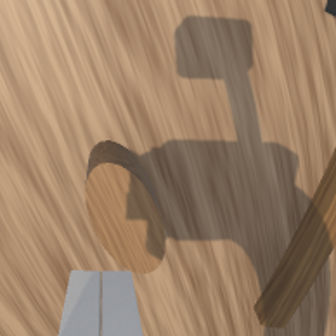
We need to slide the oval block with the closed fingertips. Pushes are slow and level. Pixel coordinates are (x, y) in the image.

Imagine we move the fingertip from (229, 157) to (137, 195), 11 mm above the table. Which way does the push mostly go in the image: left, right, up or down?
left

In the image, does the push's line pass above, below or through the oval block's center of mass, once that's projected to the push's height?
Through it

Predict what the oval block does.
It slides along with almost no turn.
